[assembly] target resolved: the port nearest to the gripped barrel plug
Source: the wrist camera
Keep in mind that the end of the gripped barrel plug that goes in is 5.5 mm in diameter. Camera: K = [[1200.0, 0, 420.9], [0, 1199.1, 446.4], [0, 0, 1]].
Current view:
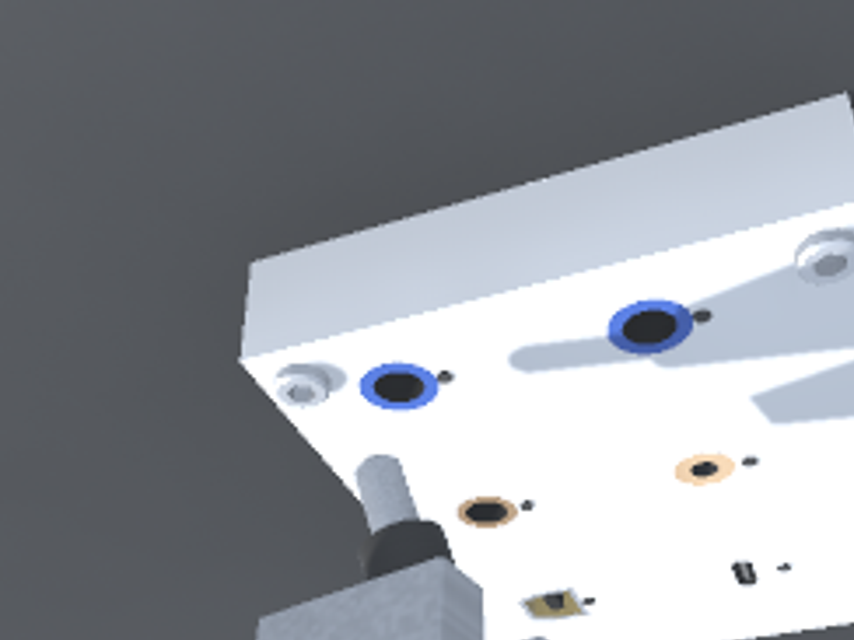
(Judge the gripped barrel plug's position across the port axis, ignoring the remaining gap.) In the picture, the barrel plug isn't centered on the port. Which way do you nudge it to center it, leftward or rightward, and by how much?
Rightward, 2.5 mm

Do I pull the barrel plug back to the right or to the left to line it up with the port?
right

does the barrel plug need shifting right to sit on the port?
yes

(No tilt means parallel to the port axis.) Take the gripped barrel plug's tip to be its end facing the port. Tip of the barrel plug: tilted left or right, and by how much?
Left by 16°

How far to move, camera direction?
1.8 mm away from the camera.

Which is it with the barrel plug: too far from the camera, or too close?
Too close to the camera, 1.8 mm.

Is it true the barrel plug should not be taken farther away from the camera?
No
